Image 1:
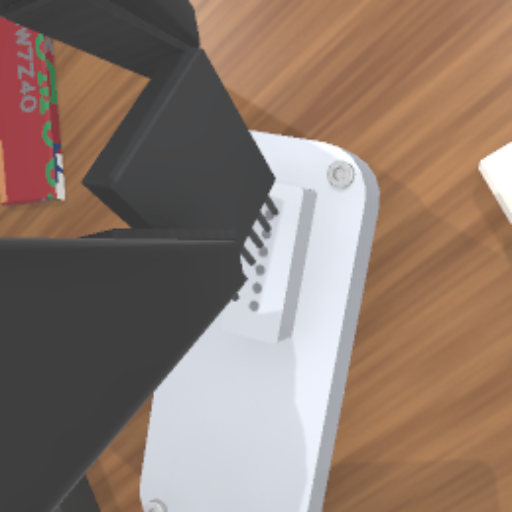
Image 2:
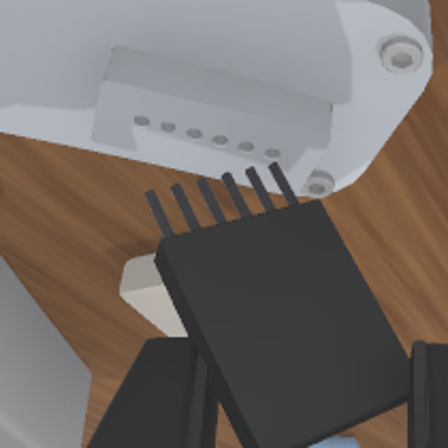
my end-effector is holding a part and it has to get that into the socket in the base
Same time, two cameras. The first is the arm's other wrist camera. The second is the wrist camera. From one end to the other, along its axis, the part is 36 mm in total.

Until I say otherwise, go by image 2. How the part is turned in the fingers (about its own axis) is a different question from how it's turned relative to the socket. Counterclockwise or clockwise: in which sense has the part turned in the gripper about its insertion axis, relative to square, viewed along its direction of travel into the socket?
Clockwise
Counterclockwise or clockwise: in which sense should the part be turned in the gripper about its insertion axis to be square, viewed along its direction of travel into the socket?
Counterclockwise
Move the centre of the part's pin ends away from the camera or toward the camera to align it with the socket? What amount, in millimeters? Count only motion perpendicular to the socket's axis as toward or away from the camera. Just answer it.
1.7 mm toward
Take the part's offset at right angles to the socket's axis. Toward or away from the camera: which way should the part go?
Toward the camera
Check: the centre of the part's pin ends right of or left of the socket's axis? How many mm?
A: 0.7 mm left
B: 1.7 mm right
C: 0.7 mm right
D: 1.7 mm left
B
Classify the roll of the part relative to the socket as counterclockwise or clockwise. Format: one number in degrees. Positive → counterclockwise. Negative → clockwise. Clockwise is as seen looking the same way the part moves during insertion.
0
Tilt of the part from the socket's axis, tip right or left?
Left
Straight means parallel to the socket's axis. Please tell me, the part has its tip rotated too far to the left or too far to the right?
Too far to the left.
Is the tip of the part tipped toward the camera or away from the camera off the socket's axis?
Toward
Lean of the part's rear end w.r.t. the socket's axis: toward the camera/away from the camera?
Away
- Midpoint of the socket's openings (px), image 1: [261, 261]
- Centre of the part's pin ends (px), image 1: [256, 253]
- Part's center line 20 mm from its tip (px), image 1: [204, 187]
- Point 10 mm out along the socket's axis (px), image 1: [232, 264]
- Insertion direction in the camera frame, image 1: [0.28, -0.04, 0.96]
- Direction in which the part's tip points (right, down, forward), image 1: [0.17, 0.47, 0.86]
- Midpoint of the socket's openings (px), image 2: [207, 137]
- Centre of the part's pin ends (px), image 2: [213, 178]
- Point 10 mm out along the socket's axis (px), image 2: [195, 199]
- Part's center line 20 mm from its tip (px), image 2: [281, 311]
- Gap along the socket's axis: 5.0 mm
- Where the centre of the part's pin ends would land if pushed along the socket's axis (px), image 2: [218, 148]
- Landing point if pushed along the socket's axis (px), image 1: [269, 252]
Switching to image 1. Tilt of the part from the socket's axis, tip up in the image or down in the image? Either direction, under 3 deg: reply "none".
Down
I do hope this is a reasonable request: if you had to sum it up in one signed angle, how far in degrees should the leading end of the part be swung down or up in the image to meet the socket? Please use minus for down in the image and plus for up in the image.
+30°
